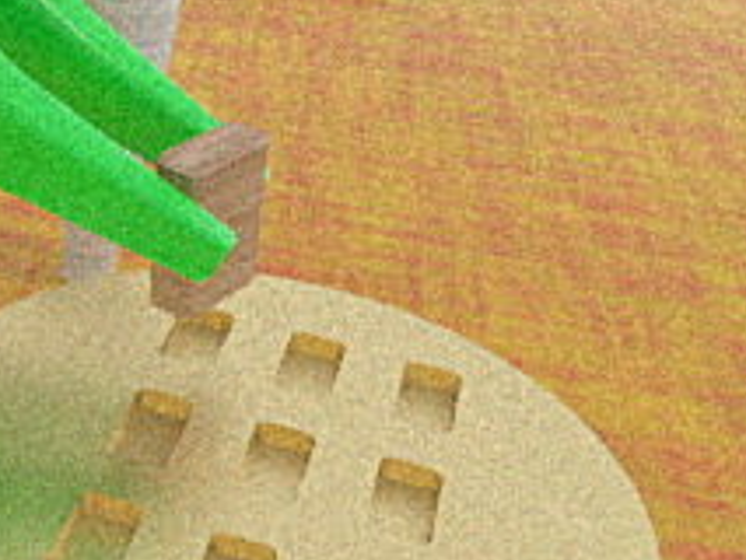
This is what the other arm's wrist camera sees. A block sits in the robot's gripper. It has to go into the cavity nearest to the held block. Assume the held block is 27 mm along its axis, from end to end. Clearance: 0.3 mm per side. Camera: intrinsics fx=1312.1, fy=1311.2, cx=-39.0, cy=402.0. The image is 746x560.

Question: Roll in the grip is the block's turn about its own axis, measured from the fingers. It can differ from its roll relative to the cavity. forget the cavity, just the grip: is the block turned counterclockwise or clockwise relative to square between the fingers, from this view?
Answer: clockwise
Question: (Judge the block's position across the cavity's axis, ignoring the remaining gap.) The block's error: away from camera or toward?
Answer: Toward the camera.
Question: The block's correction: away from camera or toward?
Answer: Away from the camera.
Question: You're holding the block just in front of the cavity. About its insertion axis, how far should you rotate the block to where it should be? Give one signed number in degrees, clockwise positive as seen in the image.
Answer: -26°
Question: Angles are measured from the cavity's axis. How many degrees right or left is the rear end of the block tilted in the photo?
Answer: 6° left.
